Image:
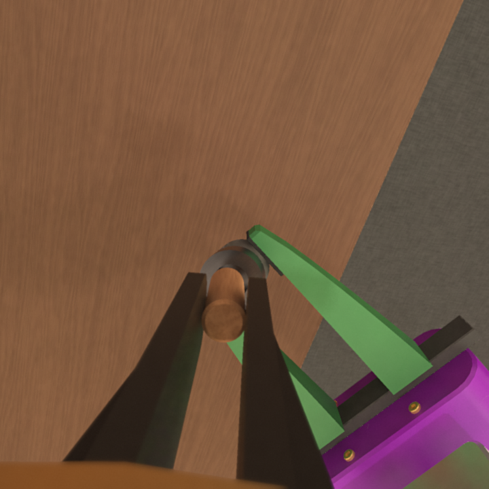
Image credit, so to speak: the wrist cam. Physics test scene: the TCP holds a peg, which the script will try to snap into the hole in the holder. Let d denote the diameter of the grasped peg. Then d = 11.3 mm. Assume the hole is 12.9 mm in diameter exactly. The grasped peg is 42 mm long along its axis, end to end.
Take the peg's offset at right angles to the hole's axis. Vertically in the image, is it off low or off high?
High
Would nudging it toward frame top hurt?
Yes
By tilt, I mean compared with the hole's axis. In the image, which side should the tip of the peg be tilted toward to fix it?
Right
